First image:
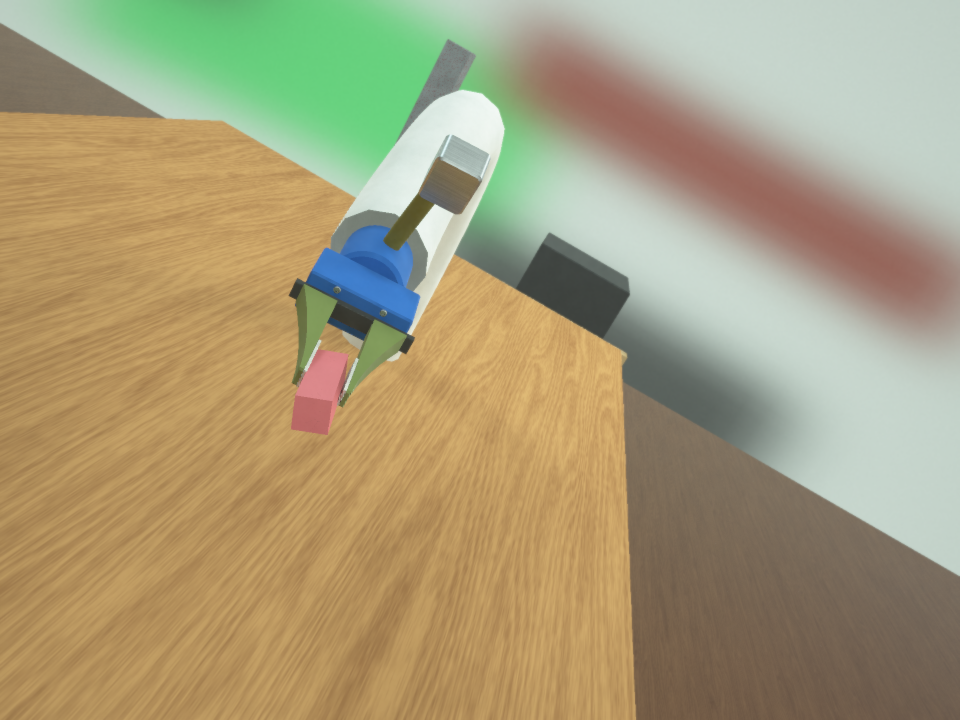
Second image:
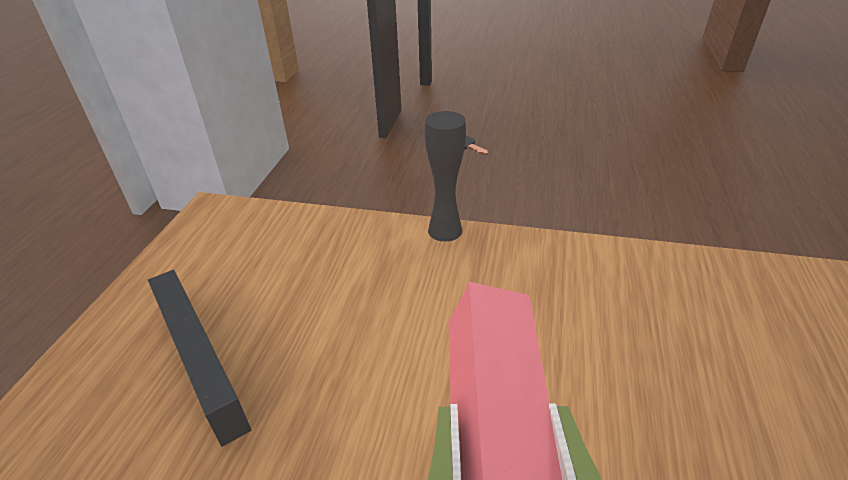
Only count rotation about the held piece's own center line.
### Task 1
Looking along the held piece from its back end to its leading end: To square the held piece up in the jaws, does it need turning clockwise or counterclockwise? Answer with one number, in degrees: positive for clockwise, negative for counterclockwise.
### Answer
-18
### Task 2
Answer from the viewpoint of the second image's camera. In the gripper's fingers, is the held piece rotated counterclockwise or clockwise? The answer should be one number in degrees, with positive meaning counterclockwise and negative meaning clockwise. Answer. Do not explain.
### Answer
-18
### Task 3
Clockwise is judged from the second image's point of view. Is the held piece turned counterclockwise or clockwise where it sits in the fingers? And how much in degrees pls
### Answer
clockwise, 18°
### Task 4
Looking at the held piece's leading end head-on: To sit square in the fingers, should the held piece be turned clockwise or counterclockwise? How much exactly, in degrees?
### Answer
clockwise, 18°
